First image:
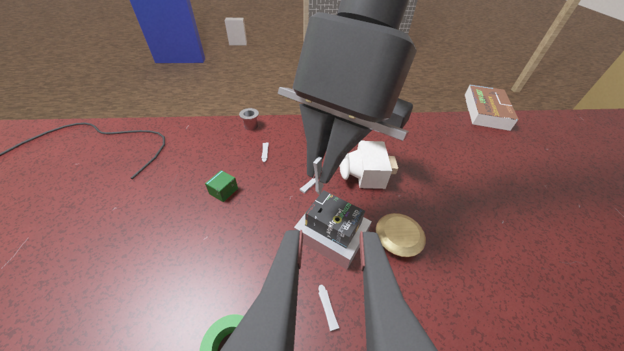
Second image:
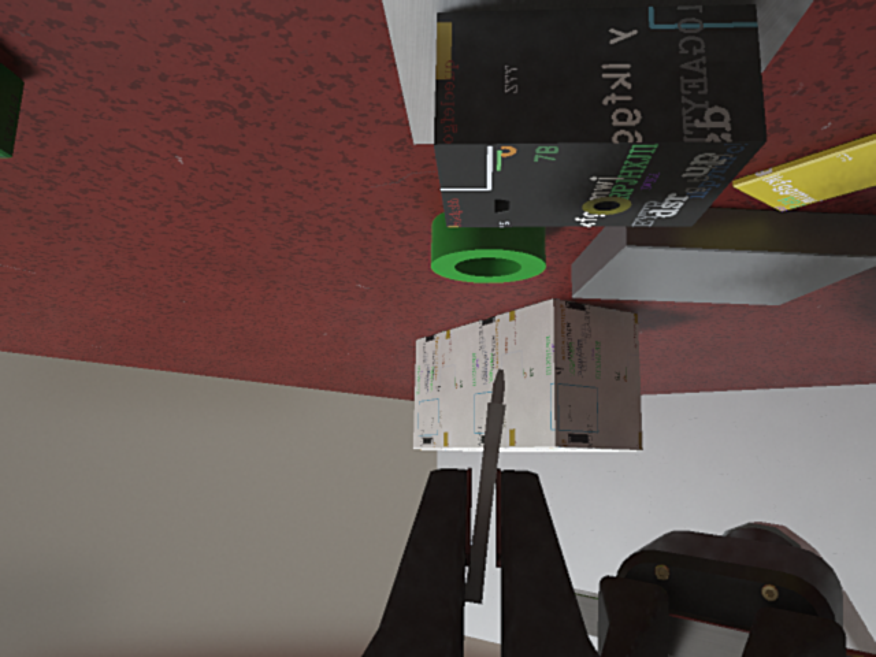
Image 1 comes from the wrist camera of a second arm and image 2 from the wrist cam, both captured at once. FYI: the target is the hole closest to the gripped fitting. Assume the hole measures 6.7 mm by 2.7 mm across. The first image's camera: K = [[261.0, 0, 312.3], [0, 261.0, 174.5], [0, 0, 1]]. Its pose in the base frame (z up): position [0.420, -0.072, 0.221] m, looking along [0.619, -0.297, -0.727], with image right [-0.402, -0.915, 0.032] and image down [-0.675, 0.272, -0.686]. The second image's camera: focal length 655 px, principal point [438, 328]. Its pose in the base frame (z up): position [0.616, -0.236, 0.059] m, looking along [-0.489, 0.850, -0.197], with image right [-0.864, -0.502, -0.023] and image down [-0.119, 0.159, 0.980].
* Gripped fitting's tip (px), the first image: [320, 193]
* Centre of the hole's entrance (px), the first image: [320, 210]
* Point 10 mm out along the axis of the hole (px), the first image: [321, 204]
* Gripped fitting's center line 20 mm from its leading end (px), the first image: [318, 177]
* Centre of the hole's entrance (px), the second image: [502, 206]
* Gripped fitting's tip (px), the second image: [500, 370]
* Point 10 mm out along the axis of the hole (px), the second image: [502, 259]
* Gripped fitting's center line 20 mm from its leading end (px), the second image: [486, 484]
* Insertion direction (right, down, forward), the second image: [0.02, -0.98, 0.20]
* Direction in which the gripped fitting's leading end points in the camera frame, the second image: [0.14, -0.97, 0.18]
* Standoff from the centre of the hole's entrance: 29.4 mm
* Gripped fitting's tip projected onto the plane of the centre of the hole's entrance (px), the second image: [501, 213]
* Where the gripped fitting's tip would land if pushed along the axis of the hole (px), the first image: [318, 213]
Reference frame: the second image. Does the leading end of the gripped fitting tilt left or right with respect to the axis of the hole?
Right
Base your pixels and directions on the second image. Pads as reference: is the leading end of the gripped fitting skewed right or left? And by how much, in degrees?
7° right
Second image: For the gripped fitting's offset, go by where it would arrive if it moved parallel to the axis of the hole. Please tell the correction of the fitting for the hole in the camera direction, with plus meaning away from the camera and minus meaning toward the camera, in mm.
-3.7 mm
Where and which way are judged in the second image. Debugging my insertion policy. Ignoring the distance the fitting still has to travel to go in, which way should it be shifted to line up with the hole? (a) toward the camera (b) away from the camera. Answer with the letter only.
a
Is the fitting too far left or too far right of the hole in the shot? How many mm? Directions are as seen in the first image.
Left, 1.7 mm
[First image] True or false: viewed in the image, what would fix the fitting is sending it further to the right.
True
